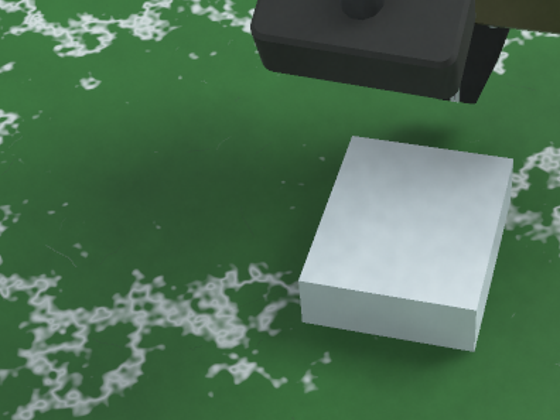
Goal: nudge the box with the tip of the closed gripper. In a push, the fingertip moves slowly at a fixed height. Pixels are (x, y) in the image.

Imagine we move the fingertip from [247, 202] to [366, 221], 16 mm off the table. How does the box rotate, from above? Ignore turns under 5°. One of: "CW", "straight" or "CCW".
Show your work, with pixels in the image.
In the image, it goes mostly right.
The center of mass is at [410, 238]. Projected to the push's height, it's at [410, 230].
The push's line passes through the center of mass.
Pushing right, through the center of mass, slides it with almost no turn.
Answer: straight
